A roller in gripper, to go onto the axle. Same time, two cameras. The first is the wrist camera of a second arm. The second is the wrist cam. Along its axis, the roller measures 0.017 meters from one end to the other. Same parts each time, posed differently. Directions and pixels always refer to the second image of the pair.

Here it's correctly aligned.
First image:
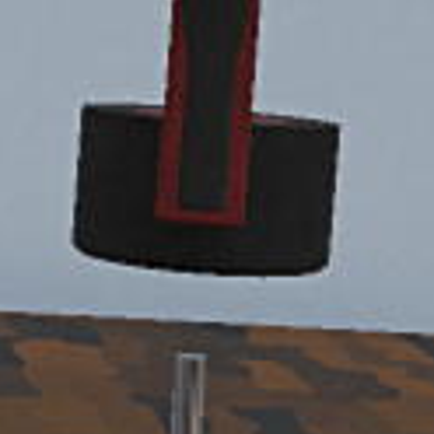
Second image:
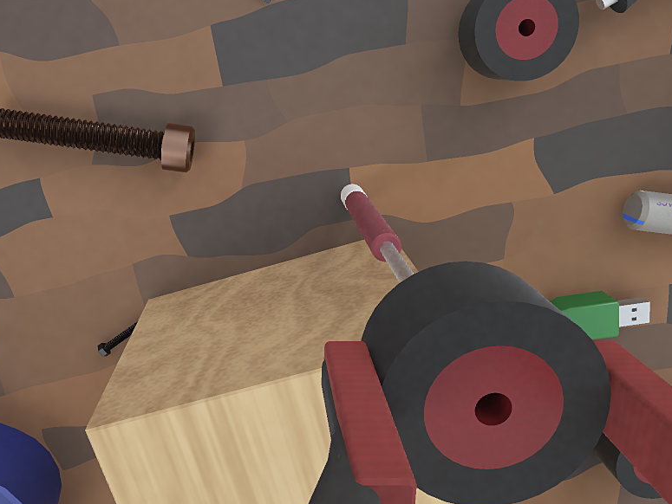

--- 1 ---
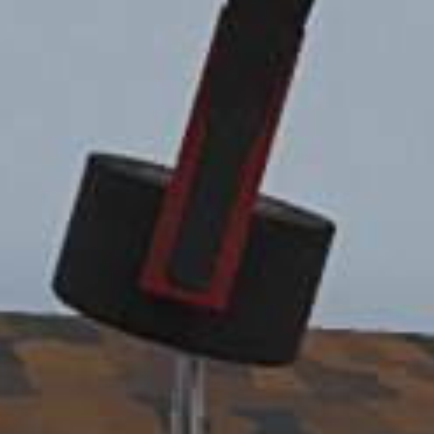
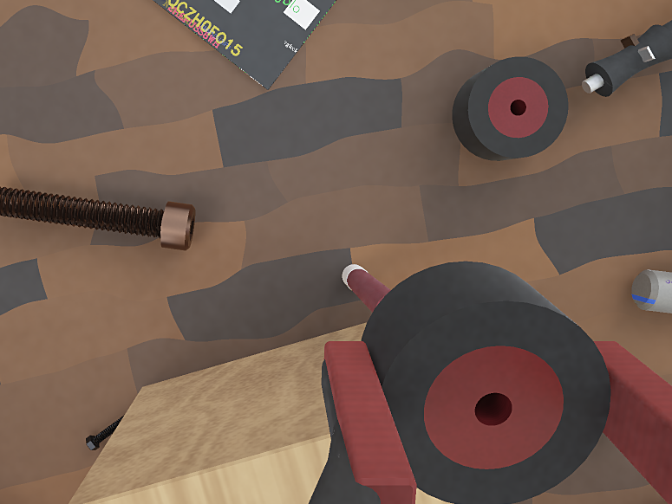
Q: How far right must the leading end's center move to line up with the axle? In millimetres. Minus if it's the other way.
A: 0.0
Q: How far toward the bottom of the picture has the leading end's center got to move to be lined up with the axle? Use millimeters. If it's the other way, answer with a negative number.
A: 2.6
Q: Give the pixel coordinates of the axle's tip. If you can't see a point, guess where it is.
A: [448, 362]
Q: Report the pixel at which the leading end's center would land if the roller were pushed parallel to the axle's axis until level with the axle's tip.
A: [449, 346]

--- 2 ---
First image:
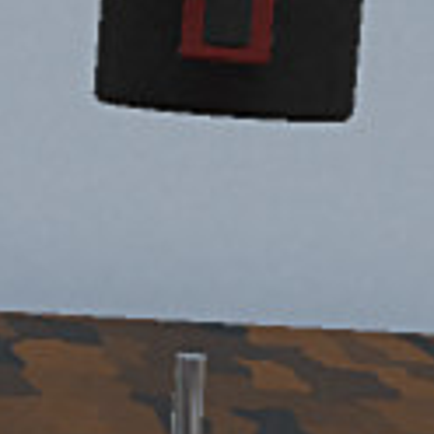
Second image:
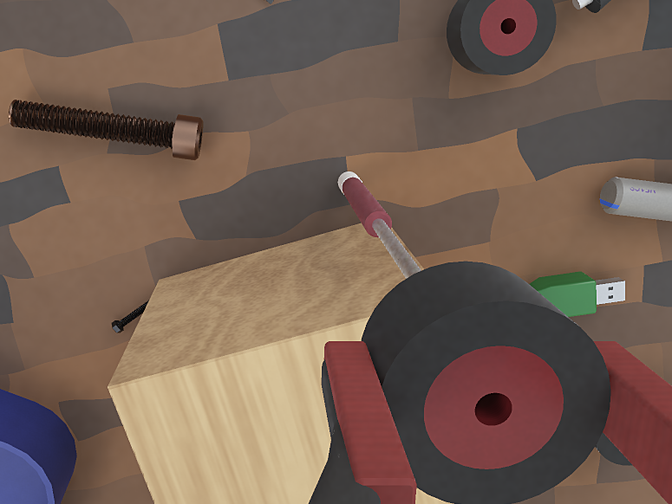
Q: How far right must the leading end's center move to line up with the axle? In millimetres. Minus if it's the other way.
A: 1.1
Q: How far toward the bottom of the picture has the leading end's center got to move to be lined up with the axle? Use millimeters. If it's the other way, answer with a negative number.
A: -1.4
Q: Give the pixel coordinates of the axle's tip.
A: [418, 281]
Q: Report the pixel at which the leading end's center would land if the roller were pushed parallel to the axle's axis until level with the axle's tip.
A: [412, 287]

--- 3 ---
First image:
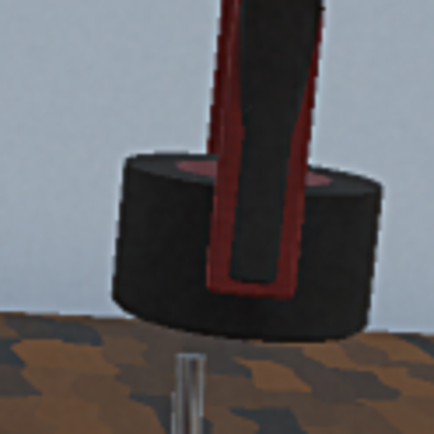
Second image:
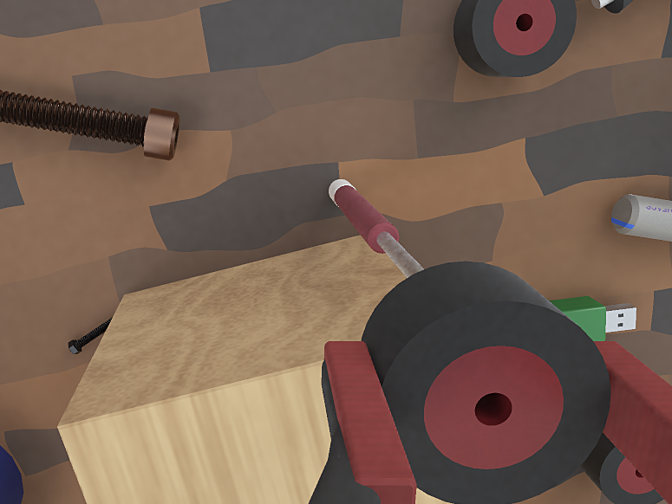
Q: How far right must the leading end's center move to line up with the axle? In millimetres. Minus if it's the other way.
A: 0.2
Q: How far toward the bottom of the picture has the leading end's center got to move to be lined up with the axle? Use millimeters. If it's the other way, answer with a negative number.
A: -5.2
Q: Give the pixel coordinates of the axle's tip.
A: [447, 308]
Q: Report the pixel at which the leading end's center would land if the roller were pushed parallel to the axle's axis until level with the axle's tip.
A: [444, 337]

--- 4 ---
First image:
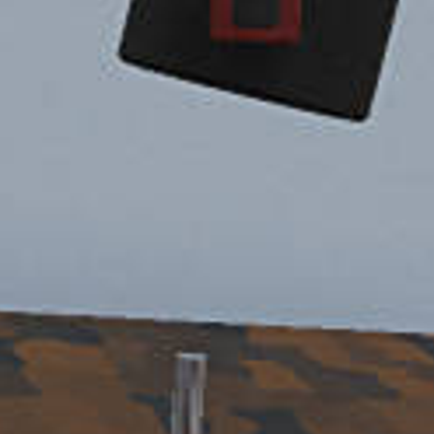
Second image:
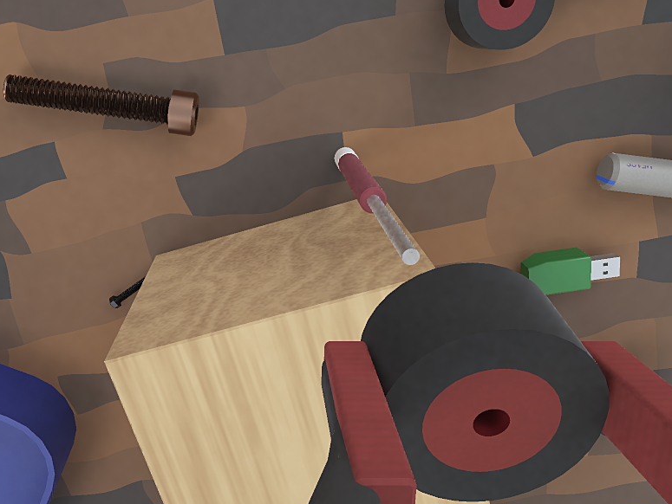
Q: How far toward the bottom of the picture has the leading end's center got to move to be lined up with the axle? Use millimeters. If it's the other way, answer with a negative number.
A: -3.4
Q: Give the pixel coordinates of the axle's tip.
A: [410, 256]
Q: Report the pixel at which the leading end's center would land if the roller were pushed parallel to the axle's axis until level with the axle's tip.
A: [410, 272]
